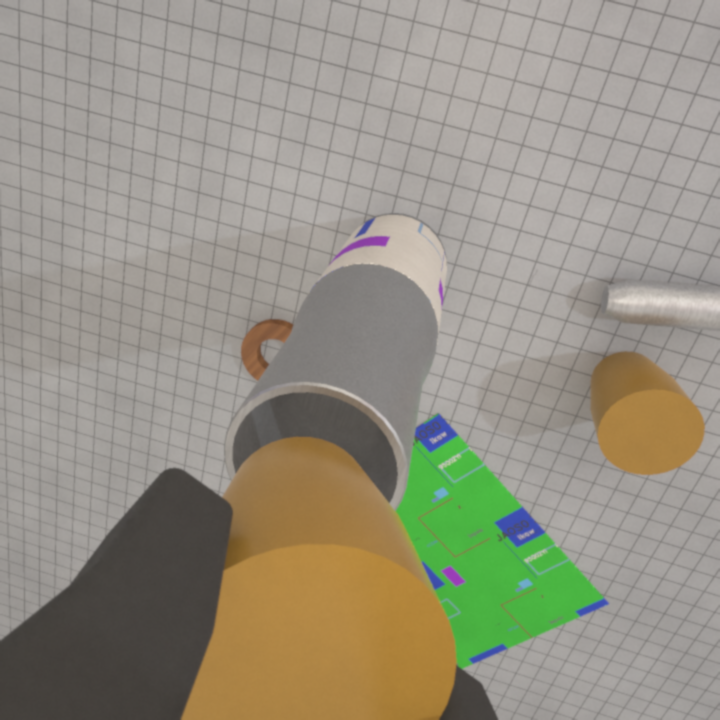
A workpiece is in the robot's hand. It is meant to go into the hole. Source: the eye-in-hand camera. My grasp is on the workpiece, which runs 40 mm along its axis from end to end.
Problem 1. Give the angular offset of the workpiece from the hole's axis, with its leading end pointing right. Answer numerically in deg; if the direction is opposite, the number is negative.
-12

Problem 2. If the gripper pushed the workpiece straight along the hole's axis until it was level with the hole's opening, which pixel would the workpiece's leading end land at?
x=314, y=466

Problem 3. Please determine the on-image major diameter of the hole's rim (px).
169 px

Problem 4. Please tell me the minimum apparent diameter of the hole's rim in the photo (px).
136 px

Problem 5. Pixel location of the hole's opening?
x=313, y=467

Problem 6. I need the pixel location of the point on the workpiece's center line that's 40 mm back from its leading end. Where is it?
x=310, y=673

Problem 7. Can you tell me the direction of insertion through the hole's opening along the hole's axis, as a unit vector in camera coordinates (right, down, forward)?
[0.18, -0.41, 0.89]

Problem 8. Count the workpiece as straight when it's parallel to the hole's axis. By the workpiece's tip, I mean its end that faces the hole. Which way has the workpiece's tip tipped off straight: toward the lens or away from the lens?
Away from the lens, by 15°.

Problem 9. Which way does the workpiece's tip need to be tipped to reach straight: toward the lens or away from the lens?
Toward the lens, by 15°.

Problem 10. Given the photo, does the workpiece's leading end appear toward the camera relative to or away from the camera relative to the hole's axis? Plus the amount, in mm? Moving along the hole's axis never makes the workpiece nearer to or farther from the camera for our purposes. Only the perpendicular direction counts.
0 mm

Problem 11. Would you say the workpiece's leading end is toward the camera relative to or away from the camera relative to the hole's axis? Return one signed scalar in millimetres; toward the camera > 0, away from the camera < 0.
0

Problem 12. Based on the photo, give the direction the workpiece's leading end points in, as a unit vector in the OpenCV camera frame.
[-0.11, -0.25, 0.96]

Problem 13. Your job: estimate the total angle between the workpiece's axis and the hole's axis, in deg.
19°
